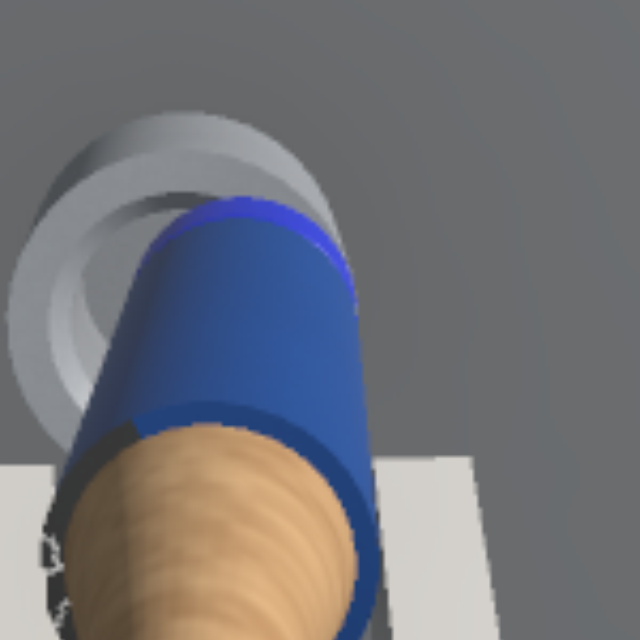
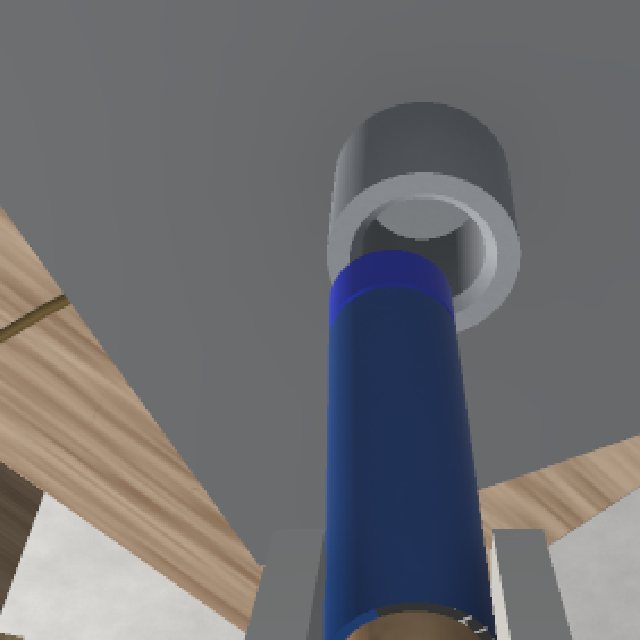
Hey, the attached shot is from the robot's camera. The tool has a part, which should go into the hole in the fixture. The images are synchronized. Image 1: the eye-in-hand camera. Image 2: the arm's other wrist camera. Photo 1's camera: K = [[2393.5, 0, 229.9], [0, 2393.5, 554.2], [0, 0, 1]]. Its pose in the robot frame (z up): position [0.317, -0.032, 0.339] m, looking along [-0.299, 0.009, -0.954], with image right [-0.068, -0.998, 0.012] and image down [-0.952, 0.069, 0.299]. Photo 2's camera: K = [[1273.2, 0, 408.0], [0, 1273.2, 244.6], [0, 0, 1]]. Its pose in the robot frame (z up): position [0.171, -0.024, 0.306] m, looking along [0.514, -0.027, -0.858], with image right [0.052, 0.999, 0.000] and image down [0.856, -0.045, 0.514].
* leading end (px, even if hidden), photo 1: (243,307)
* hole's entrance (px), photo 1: (183,326)
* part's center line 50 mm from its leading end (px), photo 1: (222,468)
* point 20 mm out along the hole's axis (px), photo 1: (181,379)
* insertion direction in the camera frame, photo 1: [-0.01, -0.30, 0.95]
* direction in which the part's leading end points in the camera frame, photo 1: [0.03, -0.30, 0.95]
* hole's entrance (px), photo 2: (423,258)
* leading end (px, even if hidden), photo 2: (390,298)
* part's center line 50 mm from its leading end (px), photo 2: (403,530)
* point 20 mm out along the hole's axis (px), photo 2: (425,332)
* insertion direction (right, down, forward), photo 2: [0.00, -0.51, 0.86]
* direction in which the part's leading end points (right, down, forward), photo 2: [-0.04, -0.51, 0.86]
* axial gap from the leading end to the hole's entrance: 6.8 mm
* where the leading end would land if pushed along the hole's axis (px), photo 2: (391,274)
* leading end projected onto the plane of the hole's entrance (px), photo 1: (241,291)
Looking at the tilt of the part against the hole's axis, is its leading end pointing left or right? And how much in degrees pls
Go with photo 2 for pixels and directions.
left, 2°
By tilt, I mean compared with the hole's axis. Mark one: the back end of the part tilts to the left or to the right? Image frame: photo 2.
right
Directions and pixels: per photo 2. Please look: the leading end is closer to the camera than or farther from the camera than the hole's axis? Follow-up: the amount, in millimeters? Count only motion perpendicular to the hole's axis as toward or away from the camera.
farther, 2.9 mm
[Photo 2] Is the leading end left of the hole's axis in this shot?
yes
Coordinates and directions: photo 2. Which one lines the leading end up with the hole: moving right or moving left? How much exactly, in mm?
right, 5.1 mm
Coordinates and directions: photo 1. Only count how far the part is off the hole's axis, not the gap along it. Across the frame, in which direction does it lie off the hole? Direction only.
right
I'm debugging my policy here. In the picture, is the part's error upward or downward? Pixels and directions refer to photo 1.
Upward
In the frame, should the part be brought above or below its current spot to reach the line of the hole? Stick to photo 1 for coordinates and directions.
Below
